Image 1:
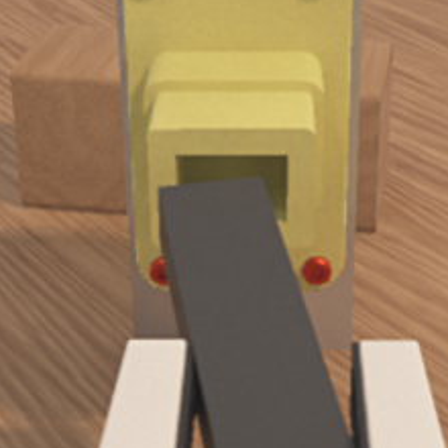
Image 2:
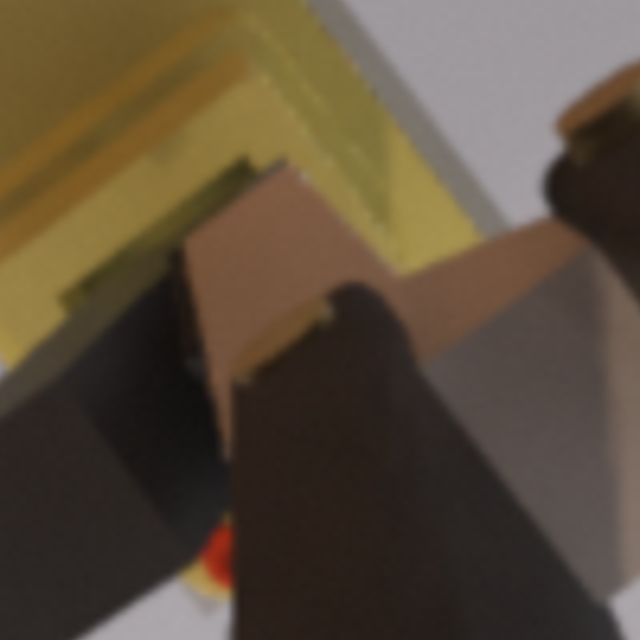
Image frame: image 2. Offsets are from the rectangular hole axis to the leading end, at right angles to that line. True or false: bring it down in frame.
True

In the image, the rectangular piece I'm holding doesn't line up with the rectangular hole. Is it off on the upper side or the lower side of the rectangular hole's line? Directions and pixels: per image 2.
upper

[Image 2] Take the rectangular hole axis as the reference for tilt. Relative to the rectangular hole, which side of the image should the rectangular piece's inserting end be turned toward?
Left

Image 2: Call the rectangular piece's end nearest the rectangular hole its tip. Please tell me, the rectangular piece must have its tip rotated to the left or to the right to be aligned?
To the left.

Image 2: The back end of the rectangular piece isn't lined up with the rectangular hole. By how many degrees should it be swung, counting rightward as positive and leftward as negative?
+14°

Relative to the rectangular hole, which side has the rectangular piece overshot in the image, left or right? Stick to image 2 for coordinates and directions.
Right

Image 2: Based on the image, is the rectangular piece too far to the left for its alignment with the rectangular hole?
No
